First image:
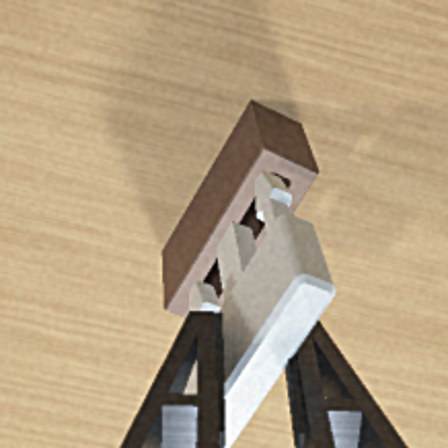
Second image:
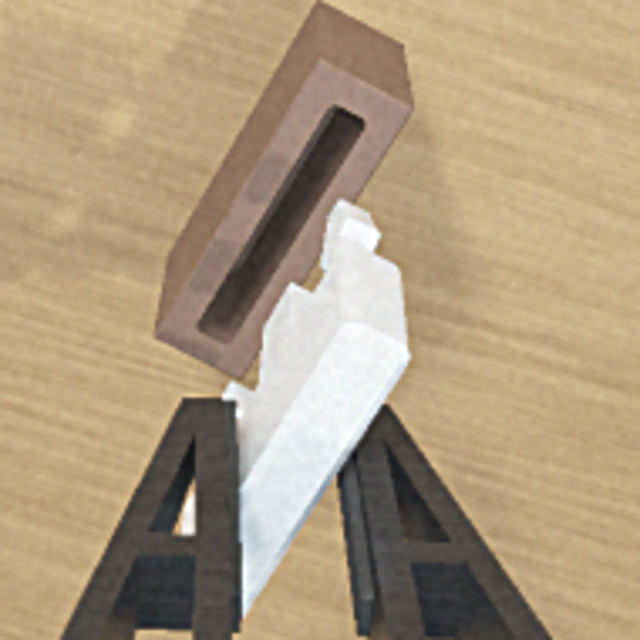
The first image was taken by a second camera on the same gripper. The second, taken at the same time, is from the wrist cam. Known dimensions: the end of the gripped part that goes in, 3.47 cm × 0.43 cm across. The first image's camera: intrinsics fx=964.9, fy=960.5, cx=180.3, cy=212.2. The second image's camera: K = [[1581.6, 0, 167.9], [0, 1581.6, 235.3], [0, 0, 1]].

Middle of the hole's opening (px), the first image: (239, 244)
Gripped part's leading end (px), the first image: (233, 237)
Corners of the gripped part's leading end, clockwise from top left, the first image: (262, 169), (281, 178), (207, 299), (188, 292)
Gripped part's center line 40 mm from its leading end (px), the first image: (258, 368)
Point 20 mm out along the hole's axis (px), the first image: (248, 297)
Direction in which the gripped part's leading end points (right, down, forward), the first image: [-0.05, -0.51, 0.86]
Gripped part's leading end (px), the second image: (293, 311)
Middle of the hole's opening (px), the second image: (278, 229)
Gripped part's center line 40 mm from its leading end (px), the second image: (284, 487)
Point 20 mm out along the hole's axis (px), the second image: (275, 302)
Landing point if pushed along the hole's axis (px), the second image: (293, 278)
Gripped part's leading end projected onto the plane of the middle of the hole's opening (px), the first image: (229, 215)
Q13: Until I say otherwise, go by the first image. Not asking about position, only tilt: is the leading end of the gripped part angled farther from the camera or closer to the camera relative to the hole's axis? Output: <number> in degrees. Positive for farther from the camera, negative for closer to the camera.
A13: -2
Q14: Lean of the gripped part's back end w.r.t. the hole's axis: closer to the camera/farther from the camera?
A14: Farther
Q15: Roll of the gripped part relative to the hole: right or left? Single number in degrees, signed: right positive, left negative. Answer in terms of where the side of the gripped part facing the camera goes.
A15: -1
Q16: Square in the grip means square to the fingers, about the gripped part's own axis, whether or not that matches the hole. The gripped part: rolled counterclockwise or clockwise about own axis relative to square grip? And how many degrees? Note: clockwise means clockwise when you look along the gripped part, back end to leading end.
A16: Clockwise, 25°
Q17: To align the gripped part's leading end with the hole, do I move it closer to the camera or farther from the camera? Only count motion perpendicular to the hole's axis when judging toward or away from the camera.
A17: Farther
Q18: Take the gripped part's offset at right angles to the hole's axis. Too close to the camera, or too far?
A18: Too close.
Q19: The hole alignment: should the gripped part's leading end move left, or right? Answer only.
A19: Right
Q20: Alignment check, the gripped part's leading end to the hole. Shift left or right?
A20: Right
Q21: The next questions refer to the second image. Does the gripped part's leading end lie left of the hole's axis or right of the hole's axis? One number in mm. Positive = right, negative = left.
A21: 2.0
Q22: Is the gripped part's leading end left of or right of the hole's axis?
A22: Right
